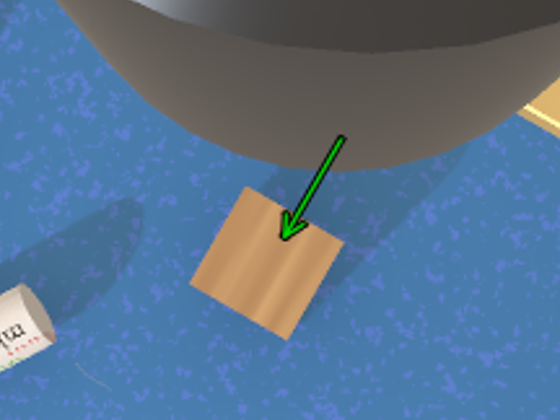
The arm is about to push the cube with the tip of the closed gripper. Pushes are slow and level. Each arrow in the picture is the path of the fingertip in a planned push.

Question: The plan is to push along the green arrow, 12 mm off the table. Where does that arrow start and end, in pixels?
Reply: From (341, 138) to (284, 236)

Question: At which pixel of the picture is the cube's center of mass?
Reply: (268, 264)

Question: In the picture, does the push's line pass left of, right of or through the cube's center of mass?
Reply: Through it

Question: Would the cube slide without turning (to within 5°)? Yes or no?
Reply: Yes
